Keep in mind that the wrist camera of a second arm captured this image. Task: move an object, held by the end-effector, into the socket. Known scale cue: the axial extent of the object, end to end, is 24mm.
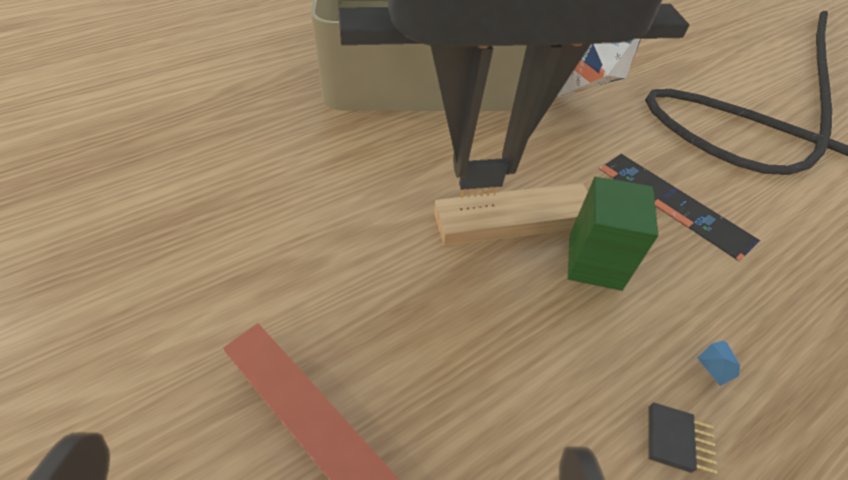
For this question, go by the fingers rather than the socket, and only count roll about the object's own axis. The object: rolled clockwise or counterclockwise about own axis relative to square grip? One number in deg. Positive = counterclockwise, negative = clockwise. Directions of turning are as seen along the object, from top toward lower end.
+1
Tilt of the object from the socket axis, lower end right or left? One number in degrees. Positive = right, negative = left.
-2
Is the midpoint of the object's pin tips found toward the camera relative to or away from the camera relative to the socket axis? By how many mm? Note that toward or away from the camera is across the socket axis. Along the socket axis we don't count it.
2 mm away
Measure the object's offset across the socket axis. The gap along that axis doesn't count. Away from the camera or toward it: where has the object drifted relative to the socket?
Away from it
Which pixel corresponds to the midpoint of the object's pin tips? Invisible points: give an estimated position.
[478, 196]
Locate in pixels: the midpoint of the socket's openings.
[477, 207]
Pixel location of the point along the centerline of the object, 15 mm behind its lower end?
[482, 175]
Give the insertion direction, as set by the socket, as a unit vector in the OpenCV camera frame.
[-0.03, 0.64, 0.77]
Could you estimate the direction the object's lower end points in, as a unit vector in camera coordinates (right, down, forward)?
[-0.06, 0.61, 0.79]
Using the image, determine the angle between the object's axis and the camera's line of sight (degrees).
44
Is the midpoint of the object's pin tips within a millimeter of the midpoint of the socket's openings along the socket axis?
No
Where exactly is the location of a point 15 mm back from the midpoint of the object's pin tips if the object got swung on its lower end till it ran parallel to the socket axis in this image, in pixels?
[482, 174]
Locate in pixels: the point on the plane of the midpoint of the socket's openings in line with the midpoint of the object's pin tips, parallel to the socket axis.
[476, 204]
